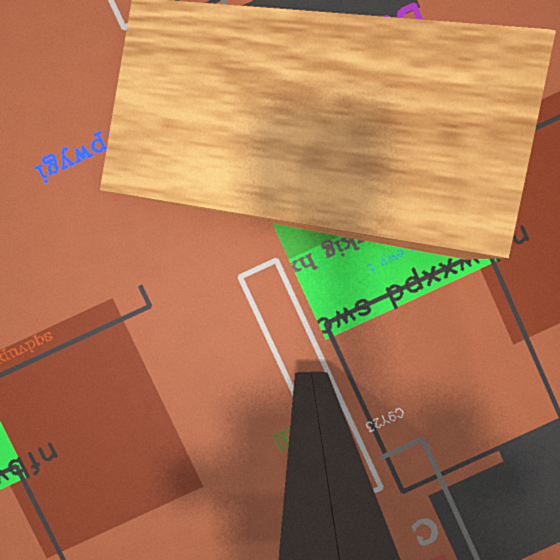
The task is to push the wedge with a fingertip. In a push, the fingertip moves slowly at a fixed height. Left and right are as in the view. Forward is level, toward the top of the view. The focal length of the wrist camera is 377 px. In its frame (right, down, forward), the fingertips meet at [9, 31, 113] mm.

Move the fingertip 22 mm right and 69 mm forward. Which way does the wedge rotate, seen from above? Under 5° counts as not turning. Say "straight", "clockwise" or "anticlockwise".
anticlockwise

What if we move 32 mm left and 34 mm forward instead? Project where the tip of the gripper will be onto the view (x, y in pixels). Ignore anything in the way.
[201, 269]
